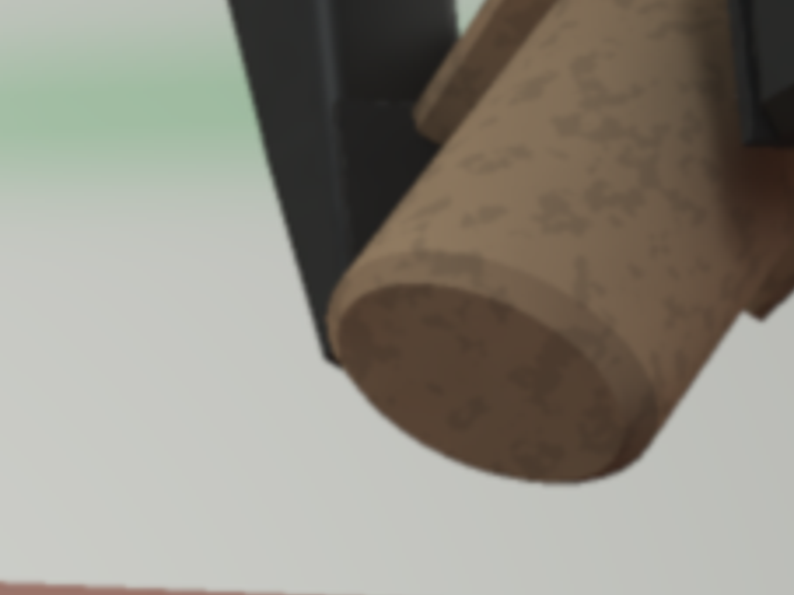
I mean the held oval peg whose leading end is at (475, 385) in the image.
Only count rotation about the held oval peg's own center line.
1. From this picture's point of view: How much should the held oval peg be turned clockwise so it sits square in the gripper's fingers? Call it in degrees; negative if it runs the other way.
19

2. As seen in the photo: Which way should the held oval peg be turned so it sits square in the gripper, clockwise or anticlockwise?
Clockwise

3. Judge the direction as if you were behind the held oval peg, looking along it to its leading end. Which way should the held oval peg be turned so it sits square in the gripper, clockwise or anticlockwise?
Anticlockwise

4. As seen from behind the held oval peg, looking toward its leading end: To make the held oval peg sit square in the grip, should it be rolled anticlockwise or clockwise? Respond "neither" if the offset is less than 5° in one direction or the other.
Anticlockwise
